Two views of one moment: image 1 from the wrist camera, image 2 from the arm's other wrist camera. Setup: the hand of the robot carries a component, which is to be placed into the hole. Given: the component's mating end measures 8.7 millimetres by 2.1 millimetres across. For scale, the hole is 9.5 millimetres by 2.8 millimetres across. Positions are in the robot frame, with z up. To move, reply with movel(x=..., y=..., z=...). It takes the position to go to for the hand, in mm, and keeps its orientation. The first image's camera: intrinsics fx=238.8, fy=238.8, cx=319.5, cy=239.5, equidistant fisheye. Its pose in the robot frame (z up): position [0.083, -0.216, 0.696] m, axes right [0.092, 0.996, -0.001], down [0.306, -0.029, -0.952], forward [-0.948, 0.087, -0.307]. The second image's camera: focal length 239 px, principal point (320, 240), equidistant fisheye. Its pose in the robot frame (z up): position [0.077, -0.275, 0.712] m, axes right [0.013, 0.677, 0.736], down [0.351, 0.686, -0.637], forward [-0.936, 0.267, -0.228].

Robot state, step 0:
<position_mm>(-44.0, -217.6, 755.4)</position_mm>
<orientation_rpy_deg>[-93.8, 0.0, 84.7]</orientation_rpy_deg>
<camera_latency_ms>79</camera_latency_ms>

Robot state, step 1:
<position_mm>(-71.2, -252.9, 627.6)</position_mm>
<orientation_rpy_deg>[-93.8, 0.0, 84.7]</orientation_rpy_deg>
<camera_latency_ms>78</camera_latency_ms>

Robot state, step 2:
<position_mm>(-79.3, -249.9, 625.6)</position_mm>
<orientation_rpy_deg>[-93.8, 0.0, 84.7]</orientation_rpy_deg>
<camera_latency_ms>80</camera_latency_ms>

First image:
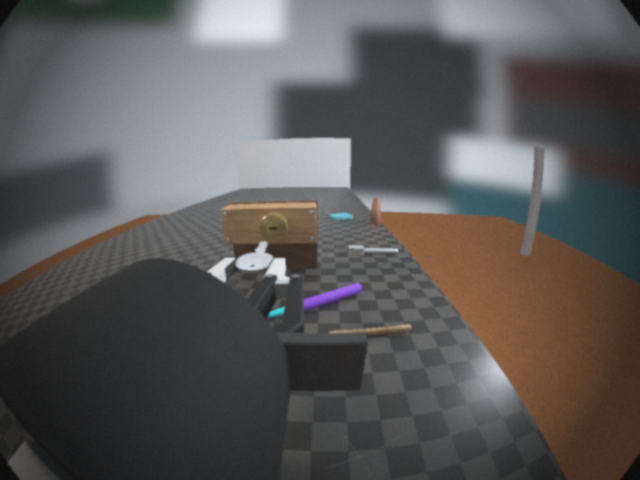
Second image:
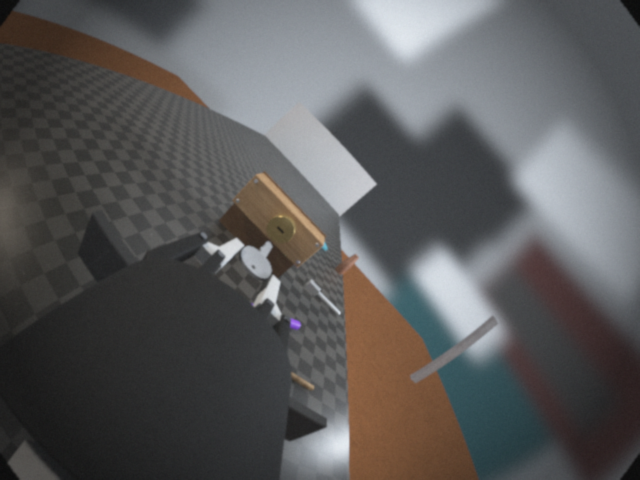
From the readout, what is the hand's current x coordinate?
-79.3 mm

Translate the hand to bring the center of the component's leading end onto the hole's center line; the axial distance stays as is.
movel(x=-79.2, y=-248.2, z=626.2)

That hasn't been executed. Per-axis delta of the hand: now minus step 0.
(-35.3, -32.3, -129.8)

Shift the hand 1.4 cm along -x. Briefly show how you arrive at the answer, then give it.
Now at (-79.3, -249.9, 625.6)
Move by (-14.0, 0.0, 0.0)
x: -79.3 - 14.0 = -93.3
y: -249.9 + 0.0 = -249.9
z: 625.6 + 0.0 = 625.6
Answer: movel(x=-93.3, y=-249.9, z=625.6)
